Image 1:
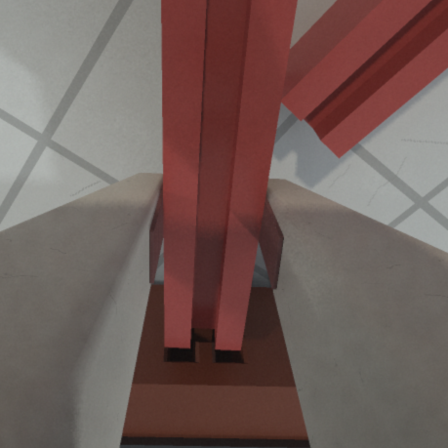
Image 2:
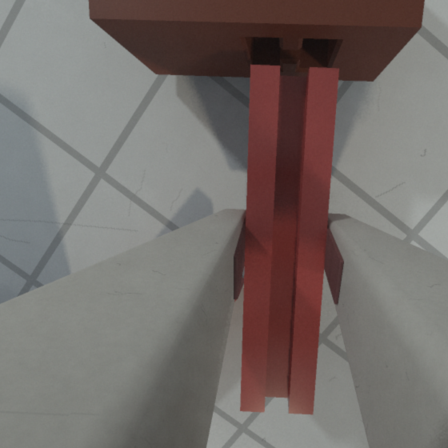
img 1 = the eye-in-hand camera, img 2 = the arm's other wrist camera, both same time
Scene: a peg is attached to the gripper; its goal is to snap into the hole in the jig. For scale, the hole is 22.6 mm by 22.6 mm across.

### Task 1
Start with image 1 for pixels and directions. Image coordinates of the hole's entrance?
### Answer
(204, 329)
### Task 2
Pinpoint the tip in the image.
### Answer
(203, 319)
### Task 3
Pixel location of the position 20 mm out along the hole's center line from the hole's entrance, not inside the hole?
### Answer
(208, 282)
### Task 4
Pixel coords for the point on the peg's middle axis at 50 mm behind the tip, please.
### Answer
(213, 173)
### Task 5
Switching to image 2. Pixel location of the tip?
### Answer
(292, 80)
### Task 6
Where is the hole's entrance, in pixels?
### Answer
(290, 57)
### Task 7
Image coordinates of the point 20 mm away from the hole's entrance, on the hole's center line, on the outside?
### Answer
(286, 133)
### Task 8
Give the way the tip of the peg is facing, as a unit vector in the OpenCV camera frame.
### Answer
[0.04, -0.98, -0.18]
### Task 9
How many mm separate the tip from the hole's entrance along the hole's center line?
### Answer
6.2 mm
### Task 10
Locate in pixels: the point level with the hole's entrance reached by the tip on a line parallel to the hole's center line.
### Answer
(293, 55)
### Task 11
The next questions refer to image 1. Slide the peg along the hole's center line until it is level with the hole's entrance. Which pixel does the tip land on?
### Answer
(202, 332)
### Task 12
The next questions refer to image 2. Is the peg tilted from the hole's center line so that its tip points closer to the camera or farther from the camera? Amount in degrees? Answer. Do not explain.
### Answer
Farther, 0.5 deg
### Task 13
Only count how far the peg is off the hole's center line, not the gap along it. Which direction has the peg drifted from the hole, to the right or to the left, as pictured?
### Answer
It has drifted to the right.
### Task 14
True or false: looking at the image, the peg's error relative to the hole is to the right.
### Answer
True
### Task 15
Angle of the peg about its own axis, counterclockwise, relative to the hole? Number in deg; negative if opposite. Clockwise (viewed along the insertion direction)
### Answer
-1.7
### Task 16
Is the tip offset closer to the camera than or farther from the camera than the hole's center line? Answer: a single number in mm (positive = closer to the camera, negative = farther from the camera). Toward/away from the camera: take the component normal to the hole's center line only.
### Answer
+1.4
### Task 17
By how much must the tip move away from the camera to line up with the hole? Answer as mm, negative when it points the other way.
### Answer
+1.4
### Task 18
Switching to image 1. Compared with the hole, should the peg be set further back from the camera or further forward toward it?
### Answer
Further back
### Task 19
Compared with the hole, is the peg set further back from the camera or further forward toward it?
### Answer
Further forward
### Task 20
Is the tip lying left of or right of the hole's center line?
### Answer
Left
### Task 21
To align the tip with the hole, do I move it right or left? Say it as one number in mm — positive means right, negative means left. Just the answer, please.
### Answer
+0.8
